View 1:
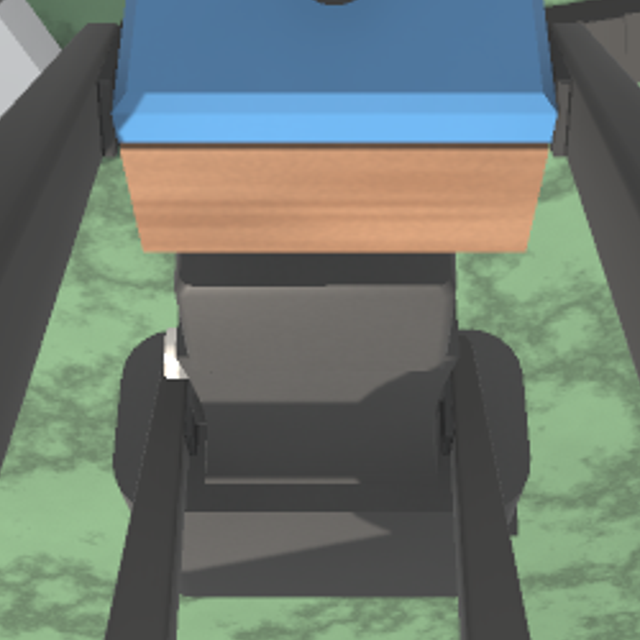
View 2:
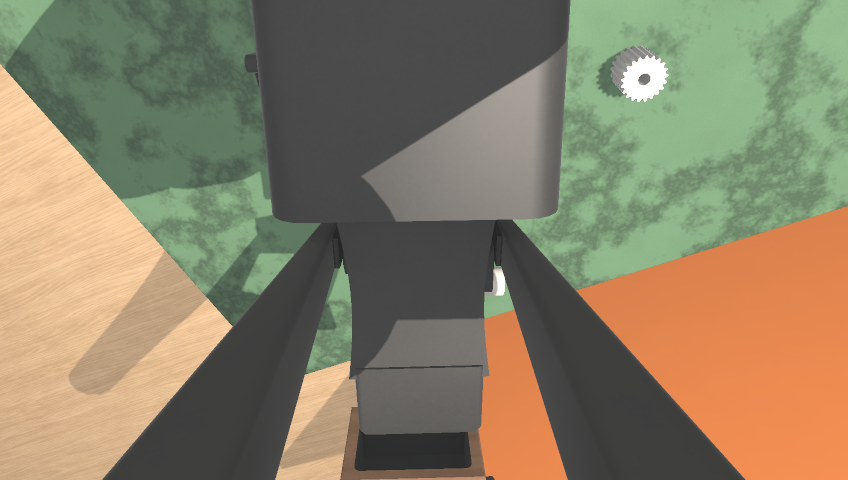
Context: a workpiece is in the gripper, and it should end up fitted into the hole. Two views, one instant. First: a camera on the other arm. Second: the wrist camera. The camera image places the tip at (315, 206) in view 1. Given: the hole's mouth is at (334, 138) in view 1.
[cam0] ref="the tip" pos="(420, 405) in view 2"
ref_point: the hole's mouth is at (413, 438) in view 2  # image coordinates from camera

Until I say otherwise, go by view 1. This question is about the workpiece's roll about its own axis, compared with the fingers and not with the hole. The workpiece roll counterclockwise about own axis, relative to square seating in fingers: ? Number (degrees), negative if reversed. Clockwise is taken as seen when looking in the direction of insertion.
0.0
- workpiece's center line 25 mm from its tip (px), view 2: (418, 323)

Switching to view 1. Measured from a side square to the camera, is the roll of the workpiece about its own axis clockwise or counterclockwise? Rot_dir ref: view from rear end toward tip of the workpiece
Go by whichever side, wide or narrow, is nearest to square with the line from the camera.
counterclockwise
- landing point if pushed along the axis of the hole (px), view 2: (420, 440)

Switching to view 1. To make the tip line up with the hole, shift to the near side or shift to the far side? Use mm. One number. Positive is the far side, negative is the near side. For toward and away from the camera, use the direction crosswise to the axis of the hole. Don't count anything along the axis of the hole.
0.6

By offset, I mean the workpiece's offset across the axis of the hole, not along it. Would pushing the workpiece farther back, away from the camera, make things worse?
No
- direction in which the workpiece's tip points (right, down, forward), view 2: [0.01, 0.92, 0.40]
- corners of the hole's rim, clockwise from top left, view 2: (361, 413), (465, 411), (472, 468), (353, 471)
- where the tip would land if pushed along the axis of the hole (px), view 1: (314, 143)

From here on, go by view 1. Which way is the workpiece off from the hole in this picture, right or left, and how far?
Left, 2.0 mm
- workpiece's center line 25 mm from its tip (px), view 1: (318, 313)
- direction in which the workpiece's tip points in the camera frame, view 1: [0.00, -0.60, -0.80]

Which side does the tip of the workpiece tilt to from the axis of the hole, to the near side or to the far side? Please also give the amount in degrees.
0.2° to the near side
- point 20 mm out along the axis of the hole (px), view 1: (334, 239)

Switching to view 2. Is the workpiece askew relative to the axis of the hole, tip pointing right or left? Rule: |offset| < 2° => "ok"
ok

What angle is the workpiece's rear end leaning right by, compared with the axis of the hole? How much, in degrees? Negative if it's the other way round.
-0.2
